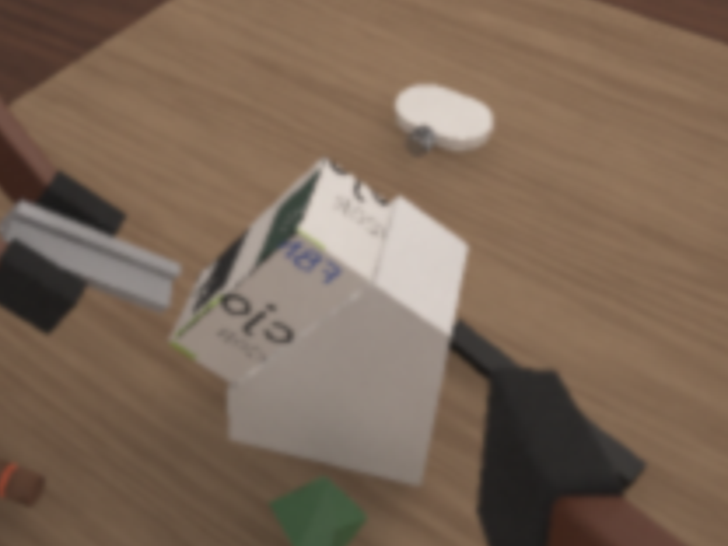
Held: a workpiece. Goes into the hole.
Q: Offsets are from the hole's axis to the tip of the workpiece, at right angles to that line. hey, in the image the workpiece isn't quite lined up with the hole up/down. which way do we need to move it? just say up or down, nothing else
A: up

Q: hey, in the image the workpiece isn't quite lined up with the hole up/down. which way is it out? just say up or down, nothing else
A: down

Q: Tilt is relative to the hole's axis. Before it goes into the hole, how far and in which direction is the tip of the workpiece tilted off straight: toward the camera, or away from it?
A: 17° away from the camera

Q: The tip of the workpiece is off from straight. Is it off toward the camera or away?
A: away

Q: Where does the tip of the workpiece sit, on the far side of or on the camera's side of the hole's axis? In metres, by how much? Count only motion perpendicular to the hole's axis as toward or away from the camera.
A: Unclear from this view: probably between 0.023 m to the camera's side and 0.003 m to the camera's side. I'd look again from closer, or from another side.

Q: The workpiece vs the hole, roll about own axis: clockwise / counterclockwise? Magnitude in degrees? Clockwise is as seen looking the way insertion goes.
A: Can't tell exactly from this view: somewhere between 31° clockwise and 8° counterclockwise. I'd look again from closer, or from another side.

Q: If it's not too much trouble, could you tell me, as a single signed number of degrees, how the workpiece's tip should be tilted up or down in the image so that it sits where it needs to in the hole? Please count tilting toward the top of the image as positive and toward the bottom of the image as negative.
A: -11°

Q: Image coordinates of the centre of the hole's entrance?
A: (202, 293)

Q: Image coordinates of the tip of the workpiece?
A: (166, 291)

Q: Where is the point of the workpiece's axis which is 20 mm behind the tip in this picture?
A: (101, 266)

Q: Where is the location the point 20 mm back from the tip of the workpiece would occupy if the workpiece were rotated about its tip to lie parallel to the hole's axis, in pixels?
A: (103, 250)

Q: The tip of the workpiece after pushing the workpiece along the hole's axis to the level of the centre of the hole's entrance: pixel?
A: (198, 311)
